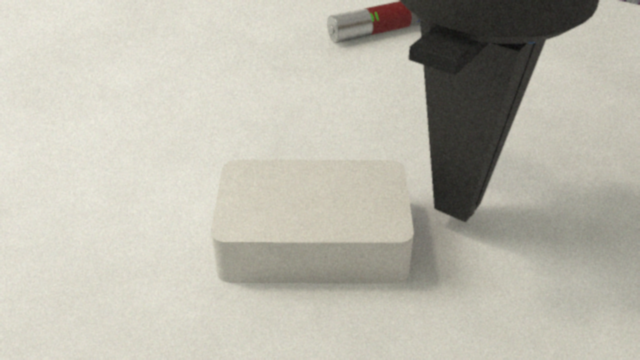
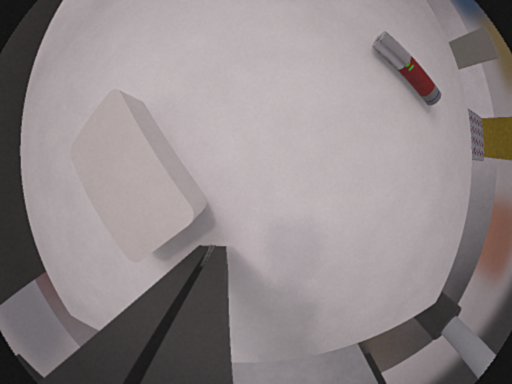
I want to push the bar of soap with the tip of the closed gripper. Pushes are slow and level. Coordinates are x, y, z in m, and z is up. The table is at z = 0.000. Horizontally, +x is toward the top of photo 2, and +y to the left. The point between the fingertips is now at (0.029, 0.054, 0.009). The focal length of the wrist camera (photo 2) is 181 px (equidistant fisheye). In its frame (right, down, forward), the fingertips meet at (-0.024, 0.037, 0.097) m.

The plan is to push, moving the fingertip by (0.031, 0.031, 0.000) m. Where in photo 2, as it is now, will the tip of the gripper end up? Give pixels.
(158, 204)

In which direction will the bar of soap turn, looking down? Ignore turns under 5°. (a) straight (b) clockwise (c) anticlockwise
a

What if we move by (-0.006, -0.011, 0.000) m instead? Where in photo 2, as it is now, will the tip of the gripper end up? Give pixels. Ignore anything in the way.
(233, 265)
